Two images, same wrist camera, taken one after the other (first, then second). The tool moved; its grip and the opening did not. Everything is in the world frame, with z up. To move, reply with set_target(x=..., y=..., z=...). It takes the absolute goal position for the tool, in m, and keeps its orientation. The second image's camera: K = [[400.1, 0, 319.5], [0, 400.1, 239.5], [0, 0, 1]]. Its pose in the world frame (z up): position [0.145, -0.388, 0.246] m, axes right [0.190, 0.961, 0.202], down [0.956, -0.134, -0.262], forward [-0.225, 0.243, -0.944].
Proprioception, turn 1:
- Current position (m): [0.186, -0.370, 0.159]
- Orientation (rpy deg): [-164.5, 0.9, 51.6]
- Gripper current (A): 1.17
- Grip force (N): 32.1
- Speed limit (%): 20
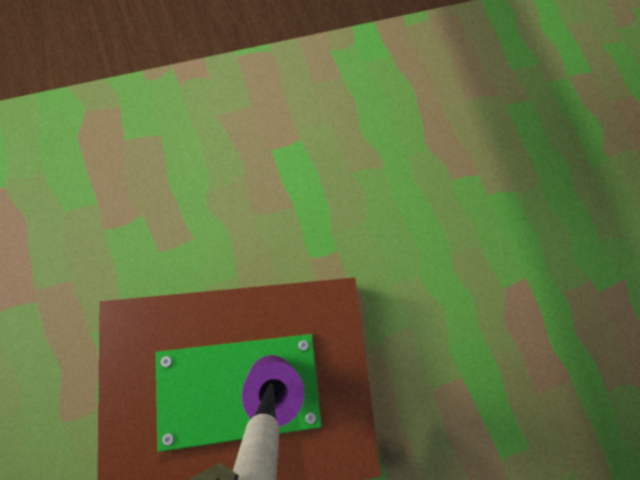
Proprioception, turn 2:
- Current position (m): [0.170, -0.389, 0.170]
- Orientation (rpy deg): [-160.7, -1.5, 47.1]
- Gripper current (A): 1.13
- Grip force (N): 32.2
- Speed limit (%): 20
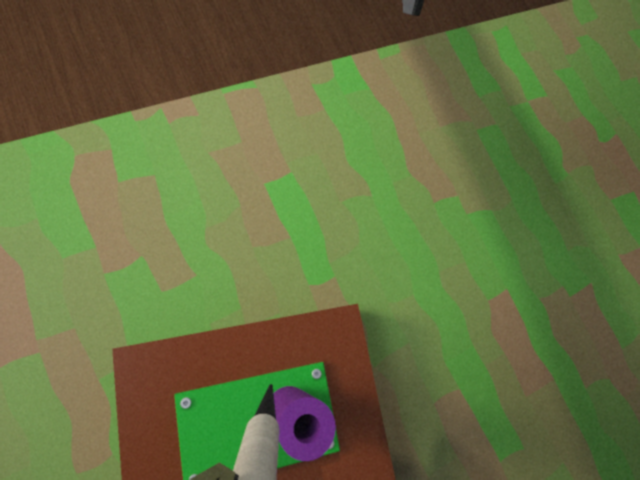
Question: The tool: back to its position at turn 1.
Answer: set_target(x=0.186, y=-0.370, z=0.159)

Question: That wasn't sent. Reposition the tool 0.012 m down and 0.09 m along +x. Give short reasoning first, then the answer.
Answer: Now at [0.170, -0.389, 0.170]
Move by [0.090, 0.000, -0.012]
x: 0.170 + 0.090 = 0.260
y: -0.389 + 0.000 = -0.389
z: 0.170 - 0.012 = 0.158
Answer: set_target(x=0.260, y=-0.389, z=0.158)
